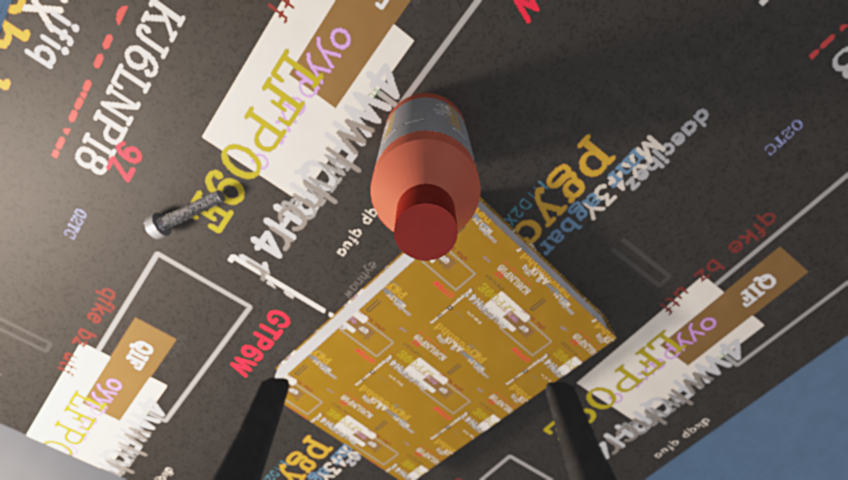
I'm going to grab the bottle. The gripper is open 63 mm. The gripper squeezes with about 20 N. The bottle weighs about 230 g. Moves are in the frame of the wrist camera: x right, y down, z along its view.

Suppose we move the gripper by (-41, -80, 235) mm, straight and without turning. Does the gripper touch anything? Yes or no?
Yes

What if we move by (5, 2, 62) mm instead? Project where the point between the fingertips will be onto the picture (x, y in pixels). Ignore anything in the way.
(432, 345)

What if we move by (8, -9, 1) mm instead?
(448, 347)

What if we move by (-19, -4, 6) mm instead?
(344, 364)
